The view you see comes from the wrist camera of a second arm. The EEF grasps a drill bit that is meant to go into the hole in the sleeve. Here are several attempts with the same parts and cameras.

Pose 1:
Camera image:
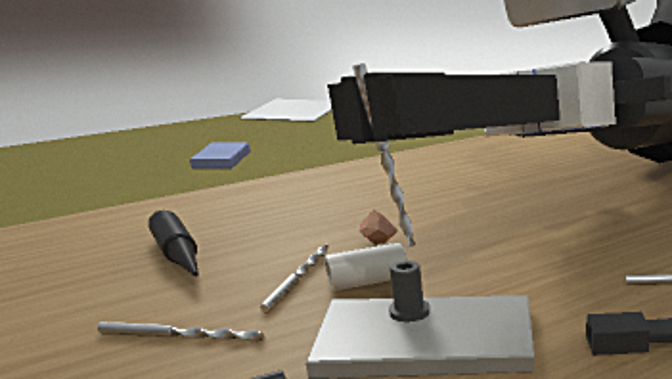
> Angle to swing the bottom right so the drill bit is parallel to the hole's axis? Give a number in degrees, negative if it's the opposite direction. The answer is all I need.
-10

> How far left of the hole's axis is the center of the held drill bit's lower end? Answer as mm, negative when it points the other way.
-3

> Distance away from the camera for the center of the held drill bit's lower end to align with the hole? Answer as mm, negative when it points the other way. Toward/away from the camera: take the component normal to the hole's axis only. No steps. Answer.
-3
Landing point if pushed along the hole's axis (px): [413, 261]
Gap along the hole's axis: 6 mm

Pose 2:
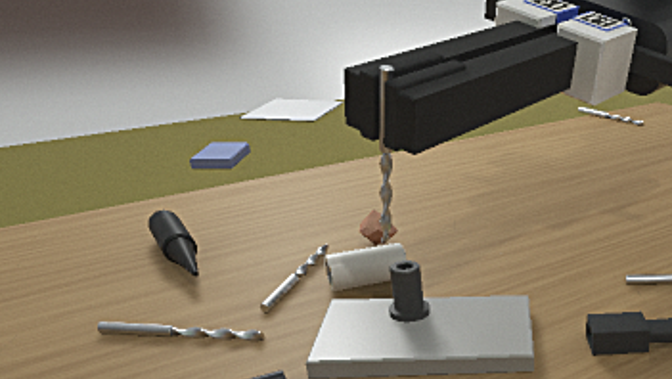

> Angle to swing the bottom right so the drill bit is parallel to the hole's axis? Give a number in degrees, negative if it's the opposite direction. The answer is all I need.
6

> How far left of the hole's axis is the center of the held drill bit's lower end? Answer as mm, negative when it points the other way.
6

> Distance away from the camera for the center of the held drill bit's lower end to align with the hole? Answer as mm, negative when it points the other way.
-8
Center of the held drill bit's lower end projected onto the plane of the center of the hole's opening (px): [387, 258]
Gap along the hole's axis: 7 mm

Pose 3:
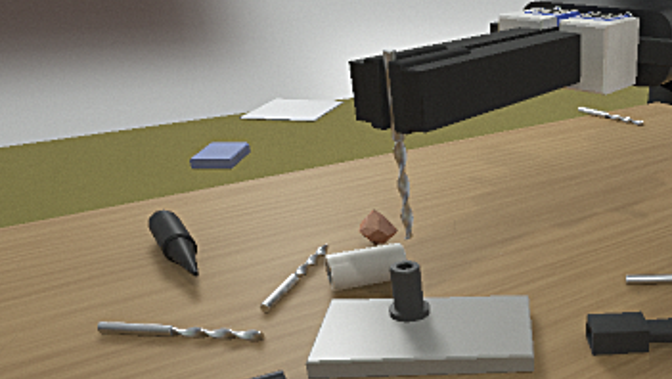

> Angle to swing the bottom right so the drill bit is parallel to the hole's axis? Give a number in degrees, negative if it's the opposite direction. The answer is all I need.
0

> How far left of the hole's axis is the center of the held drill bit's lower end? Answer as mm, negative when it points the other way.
-2
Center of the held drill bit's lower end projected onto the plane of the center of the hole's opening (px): [411, 265]
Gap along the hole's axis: 10 mm

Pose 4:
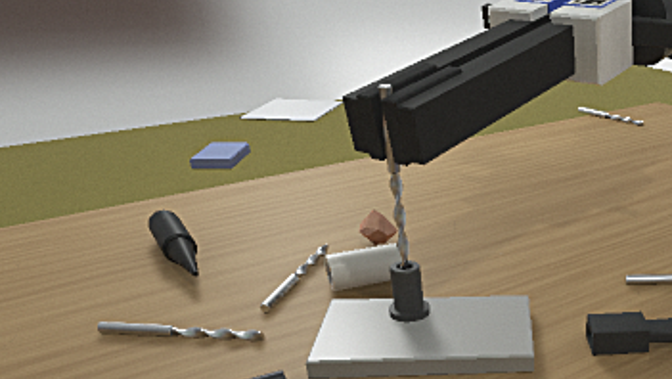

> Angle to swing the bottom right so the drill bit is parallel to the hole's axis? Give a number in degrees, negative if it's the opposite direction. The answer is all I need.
0

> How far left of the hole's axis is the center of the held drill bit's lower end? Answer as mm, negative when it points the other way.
0

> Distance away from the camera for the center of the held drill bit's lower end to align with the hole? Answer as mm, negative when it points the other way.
0
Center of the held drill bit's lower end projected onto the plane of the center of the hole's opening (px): [405, 266]
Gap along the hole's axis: 0 mm

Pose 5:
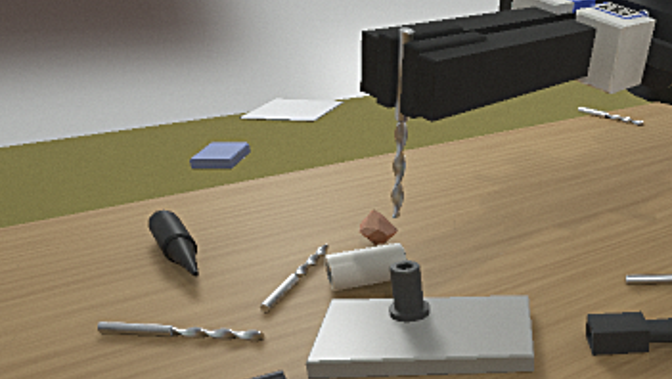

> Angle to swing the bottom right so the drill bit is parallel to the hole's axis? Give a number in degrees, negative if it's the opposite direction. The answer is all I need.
9

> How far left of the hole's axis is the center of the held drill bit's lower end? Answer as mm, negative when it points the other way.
1

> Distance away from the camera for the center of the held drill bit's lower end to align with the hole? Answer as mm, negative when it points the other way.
-1
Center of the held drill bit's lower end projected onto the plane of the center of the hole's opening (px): [401, 265]
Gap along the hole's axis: 18 mm

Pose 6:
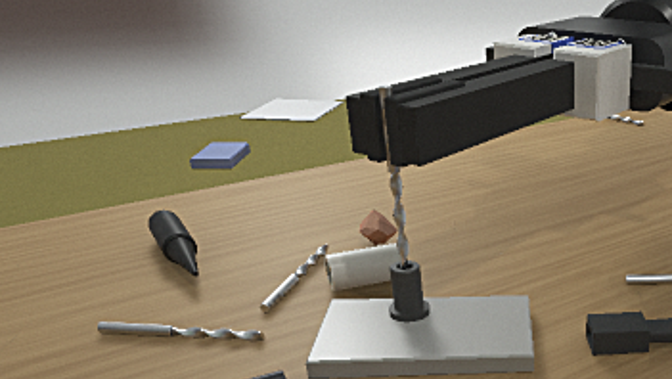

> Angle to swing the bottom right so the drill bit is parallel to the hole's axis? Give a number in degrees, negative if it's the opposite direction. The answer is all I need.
0

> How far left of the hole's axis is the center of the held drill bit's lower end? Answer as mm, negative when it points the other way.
0

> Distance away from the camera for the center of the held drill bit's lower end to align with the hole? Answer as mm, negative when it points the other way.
0
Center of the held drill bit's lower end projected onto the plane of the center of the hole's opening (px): [404, 266]
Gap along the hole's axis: 0 mm

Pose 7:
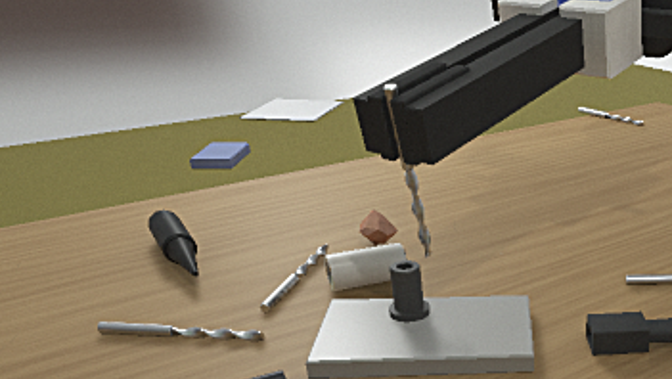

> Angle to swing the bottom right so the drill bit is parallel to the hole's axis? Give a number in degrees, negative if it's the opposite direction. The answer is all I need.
-7

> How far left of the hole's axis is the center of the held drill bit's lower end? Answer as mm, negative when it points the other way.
-9

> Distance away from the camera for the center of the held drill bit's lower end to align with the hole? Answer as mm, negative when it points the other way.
-7
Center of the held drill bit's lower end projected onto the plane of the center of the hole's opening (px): [428, 257]
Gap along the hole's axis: 1 mm
